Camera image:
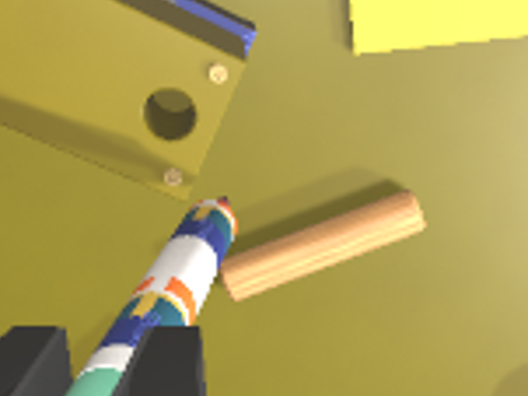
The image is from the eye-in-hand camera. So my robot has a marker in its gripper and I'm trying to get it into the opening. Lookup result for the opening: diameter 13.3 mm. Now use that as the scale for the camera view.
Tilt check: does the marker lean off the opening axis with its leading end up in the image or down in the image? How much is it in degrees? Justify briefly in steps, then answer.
Leading end at [225, 198]
50 mm back along its center line: [191, 257]
If it were straight, that would be at [225, 262]
The difference has a component of 5.1 px up in the image
At about 4.33 px/mm, that's 5.1 / 4.33 = 1.2 mm
Its tail end leans asin(1.2 / 50) = 1° that way, so its leading end points down in the image
Answer: Down, 1°

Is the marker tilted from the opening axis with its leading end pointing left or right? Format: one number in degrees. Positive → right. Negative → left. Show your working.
Leading end at [225, 198]
50 mm back along its center line: [191, 257]
If it were straight, that would be at [225, 262]
The difference has a component of 34.0 px left
At about 4.62 px/mm, that's 34.0 / 4.62 = 7.4 mm
Its tail end leans asin(7.4 / 50) = 9° that way, so its leading end points right
Answer: 9

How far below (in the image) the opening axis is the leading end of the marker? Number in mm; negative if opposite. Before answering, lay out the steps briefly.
Leading end at [225, 198], opening at [169, 115]
Gap along the axis ≈ 6.8 mm
Pushed straight in, it lands at [225, 191]
Its miss has a component of 78.4 px down in the image
Scale that way ≈ 3.75 px/mm
Offset = 78.4 / 3.75 = 20.9 mm
Answer: 20.9

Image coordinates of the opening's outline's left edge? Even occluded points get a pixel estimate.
[142, 115]

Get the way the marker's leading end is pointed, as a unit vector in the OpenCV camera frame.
[0.01, -0.38, 0.93]

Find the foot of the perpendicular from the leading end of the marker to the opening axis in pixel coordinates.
[167, 120]
